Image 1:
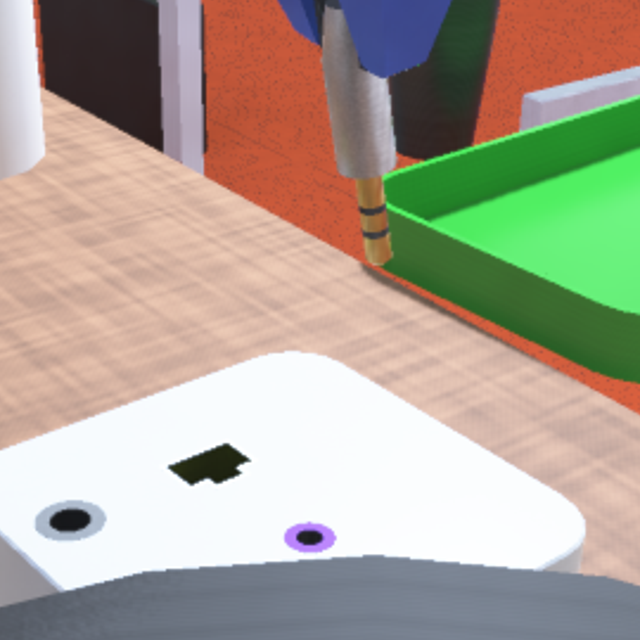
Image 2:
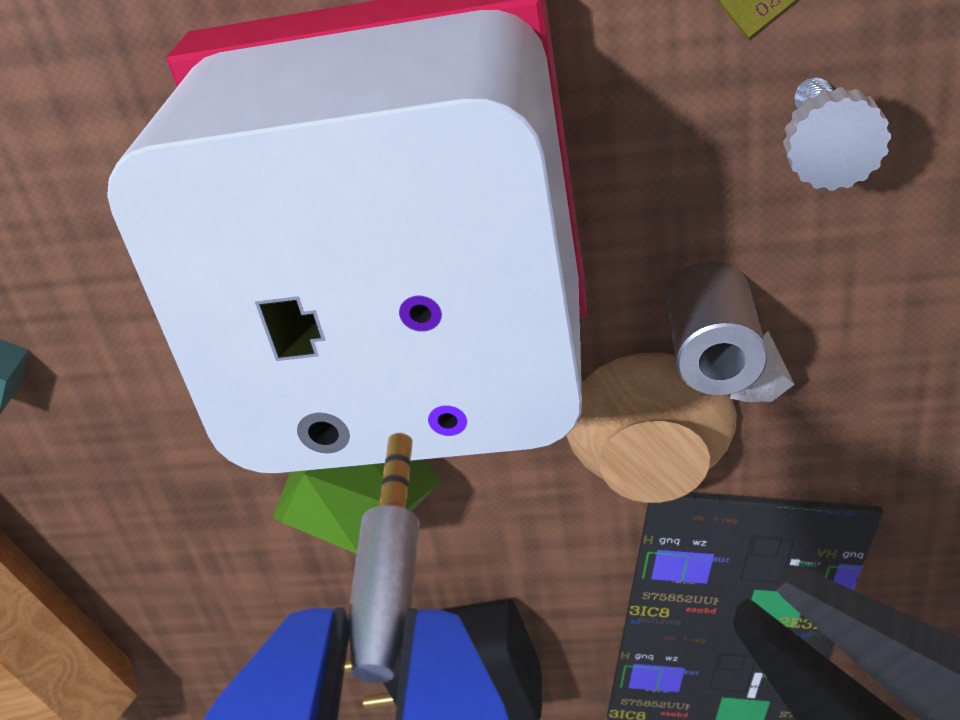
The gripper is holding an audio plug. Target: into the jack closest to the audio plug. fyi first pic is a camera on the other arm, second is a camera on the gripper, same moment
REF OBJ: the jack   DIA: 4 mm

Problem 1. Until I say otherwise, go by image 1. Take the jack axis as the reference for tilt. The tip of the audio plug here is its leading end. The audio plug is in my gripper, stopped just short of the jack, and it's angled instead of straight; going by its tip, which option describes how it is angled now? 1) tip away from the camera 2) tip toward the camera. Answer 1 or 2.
1
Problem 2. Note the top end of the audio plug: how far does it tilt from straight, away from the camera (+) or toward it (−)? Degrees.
-7°
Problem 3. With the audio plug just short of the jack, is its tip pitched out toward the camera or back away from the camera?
Back away from the camera
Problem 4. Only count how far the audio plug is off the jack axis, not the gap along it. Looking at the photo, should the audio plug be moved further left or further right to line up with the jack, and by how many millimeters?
Further left, 8.2 mm
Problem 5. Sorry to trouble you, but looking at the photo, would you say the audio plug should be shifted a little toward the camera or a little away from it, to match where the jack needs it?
toward
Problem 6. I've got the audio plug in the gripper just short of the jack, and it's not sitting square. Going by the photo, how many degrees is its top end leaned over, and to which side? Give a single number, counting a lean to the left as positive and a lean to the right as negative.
9°
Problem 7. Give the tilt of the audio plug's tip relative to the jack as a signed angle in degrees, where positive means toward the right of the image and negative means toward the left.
+9°
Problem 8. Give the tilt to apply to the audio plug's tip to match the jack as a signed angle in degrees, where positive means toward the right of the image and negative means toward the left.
-9°
